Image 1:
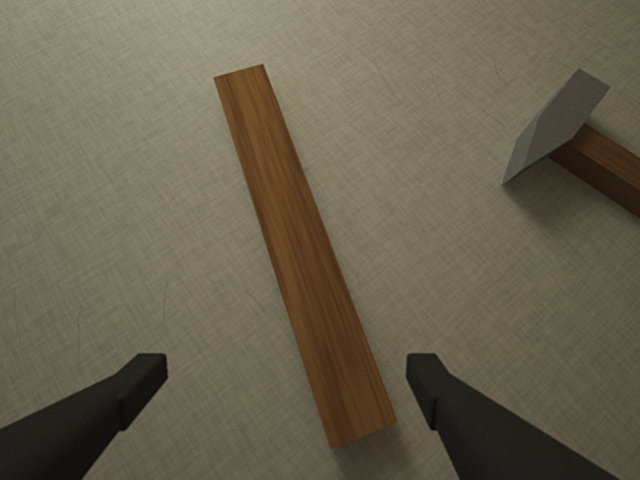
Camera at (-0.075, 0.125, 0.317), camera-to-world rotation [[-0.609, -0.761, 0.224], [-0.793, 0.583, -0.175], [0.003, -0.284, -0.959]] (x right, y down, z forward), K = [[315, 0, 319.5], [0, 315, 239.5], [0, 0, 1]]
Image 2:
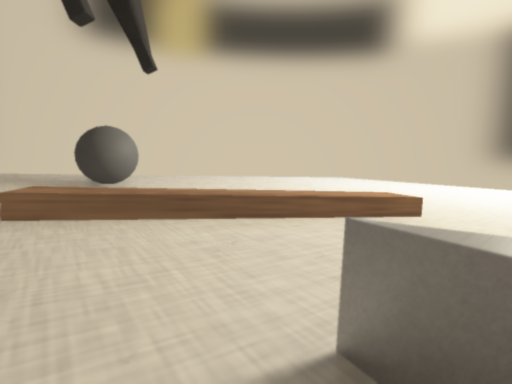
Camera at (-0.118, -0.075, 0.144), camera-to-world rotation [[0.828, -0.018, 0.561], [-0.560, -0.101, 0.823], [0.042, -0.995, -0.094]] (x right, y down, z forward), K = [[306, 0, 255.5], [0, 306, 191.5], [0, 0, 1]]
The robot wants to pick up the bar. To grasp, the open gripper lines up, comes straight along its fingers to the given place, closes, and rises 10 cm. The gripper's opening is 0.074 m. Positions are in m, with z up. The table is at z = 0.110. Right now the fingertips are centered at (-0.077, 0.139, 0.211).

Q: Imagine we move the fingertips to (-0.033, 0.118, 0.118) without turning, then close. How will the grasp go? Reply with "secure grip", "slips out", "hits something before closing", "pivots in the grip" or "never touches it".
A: secure grip
